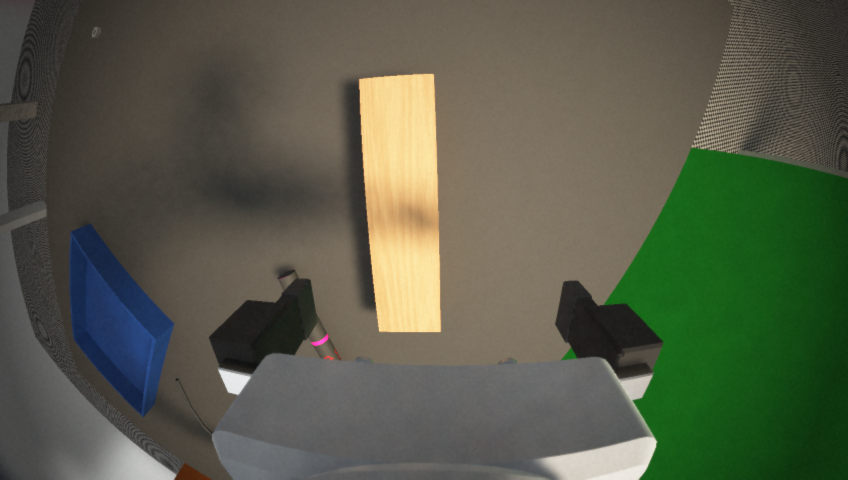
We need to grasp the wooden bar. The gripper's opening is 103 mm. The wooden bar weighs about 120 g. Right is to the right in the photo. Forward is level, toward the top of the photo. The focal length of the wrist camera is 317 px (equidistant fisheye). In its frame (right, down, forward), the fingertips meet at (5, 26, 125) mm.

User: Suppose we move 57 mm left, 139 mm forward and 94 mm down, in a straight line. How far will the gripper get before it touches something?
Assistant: All the way

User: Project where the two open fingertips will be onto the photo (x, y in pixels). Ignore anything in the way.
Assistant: (280, 44) and (428, 28)
